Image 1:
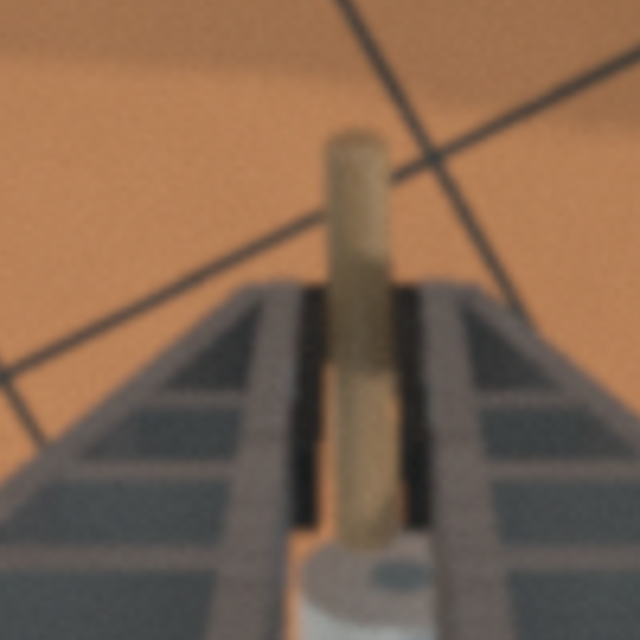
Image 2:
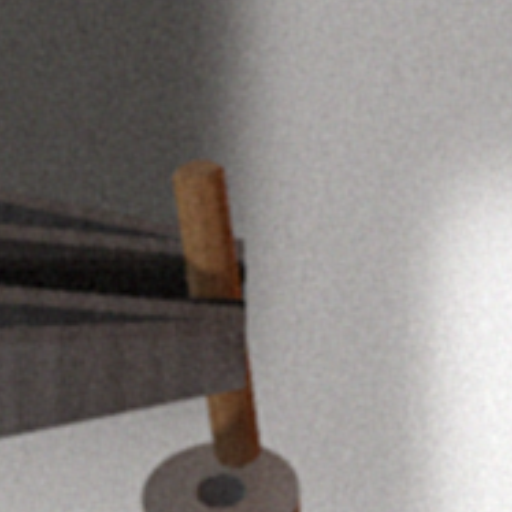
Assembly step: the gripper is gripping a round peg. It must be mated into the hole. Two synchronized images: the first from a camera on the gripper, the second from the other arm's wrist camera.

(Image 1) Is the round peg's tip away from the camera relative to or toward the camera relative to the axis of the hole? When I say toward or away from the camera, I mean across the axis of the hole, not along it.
Away

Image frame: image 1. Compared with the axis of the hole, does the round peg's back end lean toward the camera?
Yes

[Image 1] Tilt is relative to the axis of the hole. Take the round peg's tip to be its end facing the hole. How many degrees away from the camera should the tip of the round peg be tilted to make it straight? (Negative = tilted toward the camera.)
-4°

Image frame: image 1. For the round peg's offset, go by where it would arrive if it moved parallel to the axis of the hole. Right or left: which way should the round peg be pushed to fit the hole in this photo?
It should be pushed to the right.

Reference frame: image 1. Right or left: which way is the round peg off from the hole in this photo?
It's off to the left.
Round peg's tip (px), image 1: (365, 540)
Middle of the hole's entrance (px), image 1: (402, 576)
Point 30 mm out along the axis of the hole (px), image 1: (399, 148)
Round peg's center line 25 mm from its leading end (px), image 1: (357, 198)
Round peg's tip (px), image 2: (238, 456)
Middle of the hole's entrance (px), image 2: (220, 490)
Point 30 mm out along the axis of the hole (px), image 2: (203, 193)
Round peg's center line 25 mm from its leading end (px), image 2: (204, 213)
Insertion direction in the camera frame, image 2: [0.02, 0.92, 0.38]
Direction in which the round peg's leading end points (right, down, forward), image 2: [0.10, 0.92, 0.37]
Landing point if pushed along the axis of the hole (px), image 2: (239, 471)
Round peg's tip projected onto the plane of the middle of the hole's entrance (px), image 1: (365, 564)

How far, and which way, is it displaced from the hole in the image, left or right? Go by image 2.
1.8 mm right

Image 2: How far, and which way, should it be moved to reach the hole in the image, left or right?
1.8 mm left
